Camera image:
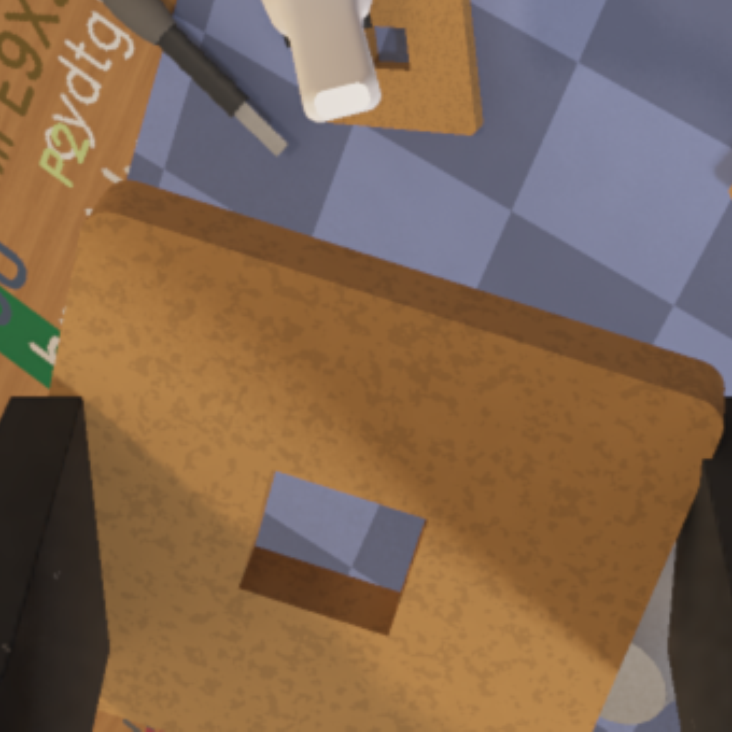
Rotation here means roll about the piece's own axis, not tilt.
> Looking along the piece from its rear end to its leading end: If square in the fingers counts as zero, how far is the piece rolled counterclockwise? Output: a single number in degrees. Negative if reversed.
-15
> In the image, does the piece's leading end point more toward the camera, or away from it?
Away
